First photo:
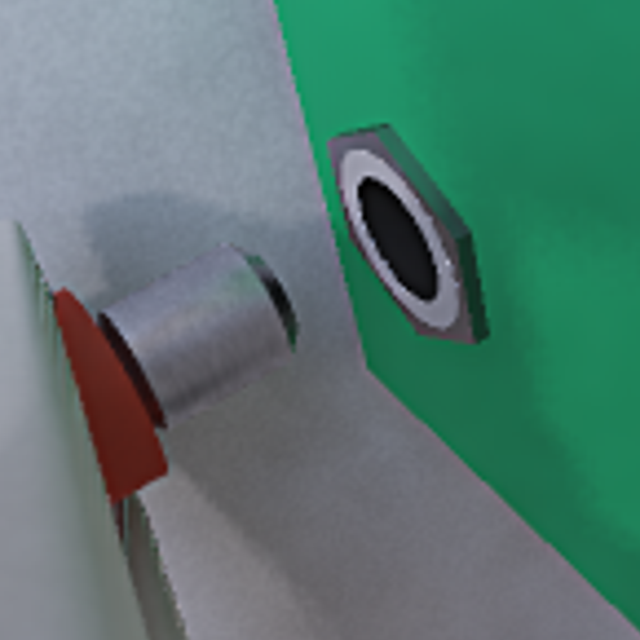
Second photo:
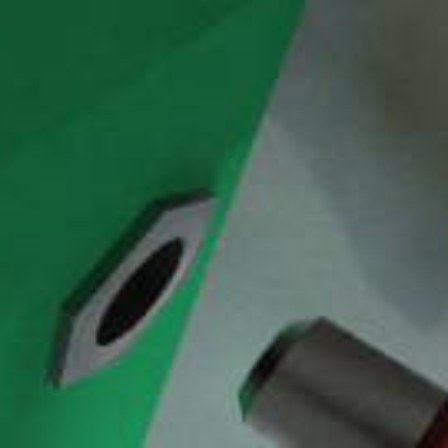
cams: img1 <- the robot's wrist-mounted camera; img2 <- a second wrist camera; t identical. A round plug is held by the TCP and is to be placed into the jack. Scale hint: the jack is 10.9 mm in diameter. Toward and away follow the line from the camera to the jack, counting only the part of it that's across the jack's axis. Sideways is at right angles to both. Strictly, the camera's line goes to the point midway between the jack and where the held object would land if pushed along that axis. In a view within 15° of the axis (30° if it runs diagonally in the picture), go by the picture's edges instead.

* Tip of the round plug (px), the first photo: (271, 294)
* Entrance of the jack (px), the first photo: (397, 239)
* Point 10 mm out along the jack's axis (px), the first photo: (286, 301)
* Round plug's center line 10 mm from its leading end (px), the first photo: (159, 356)
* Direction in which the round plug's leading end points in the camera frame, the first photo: [0.87, -0.48, 0.09]
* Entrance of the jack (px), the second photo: (141, 292)
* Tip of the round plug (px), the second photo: (266, 359)
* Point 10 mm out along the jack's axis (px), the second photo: (250, 369)
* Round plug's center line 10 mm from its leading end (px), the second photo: (382, 431)
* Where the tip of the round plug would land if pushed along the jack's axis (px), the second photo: (154, 280)
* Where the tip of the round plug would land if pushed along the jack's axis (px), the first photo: (386, 230)
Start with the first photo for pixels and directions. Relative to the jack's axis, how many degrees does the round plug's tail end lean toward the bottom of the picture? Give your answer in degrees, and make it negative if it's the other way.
0
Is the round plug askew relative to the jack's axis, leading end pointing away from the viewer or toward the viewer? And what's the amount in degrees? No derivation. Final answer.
0°
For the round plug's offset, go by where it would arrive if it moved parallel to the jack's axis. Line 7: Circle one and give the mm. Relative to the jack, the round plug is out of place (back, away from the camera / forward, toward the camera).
Back, away from the camera, 1 mm
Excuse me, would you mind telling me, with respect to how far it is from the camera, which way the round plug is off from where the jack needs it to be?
Too far from the camera
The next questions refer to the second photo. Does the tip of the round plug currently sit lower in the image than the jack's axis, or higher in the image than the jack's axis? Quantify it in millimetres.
Higher, 1 mm
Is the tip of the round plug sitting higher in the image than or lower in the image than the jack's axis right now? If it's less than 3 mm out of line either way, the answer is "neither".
neither
